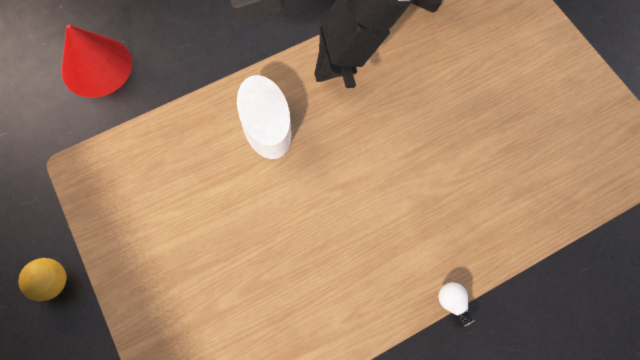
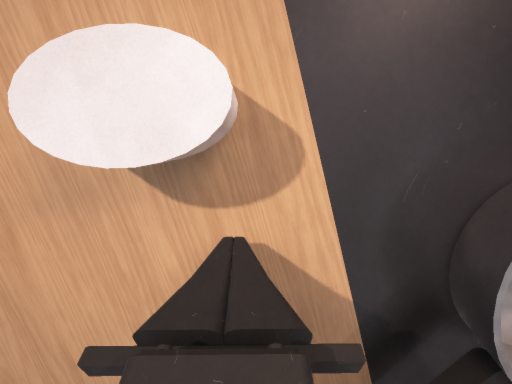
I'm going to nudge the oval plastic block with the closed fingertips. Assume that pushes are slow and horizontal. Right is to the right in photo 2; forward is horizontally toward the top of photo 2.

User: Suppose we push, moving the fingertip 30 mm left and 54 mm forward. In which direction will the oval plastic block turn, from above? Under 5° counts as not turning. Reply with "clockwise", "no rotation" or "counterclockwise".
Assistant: no rotation

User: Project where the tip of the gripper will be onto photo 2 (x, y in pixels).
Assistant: (169, 137)

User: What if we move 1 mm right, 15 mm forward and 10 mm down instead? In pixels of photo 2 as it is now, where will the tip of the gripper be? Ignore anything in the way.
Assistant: (236, 208)

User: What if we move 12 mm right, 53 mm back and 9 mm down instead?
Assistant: (256, 317)
